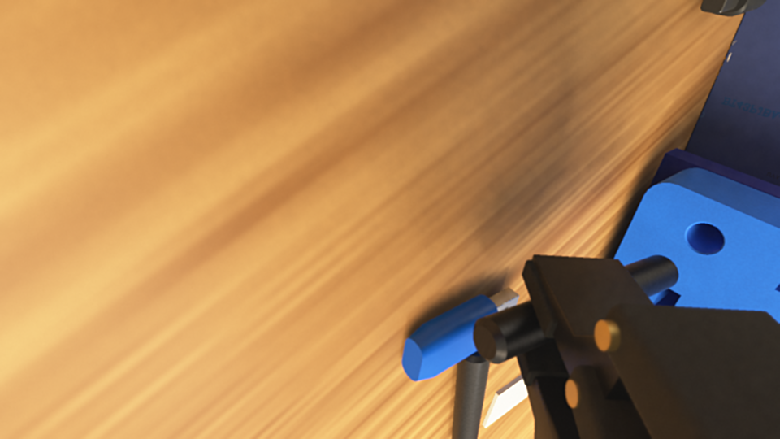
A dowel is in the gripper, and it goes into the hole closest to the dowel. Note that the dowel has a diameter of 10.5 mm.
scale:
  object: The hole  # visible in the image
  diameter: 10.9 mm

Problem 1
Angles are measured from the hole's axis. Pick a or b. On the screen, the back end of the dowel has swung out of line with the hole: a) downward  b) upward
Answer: b
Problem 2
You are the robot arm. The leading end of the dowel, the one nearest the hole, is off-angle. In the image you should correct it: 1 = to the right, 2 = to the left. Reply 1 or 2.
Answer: 2
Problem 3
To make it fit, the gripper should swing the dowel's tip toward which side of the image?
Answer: Left
